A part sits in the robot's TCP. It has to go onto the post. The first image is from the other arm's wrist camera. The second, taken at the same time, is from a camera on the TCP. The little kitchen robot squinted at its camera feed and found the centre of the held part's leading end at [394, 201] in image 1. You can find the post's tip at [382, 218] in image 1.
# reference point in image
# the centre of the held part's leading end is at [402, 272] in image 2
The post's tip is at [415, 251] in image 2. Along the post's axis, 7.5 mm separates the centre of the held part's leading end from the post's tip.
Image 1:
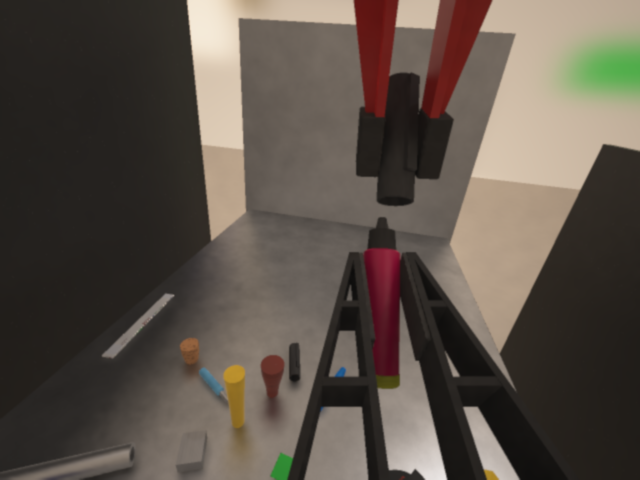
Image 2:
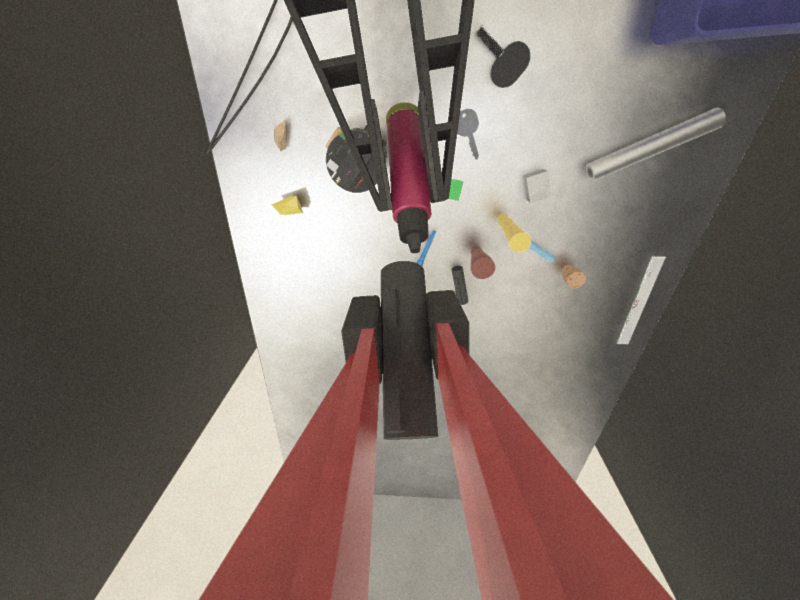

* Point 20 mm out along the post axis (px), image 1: [383, 173]
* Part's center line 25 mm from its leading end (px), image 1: [397, 144]
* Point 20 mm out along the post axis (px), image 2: [419, 305]
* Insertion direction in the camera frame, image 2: [-0.06, -0.94, 0.34]
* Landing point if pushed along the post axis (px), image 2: [400, 252]
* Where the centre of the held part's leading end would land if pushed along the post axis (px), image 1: [394, 219]

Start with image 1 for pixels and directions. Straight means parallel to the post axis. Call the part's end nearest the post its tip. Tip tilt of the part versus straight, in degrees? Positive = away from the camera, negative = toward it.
+5°

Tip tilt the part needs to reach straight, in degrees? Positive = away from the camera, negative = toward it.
-5°

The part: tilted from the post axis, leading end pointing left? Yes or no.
Yes

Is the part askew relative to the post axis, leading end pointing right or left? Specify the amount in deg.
2° left
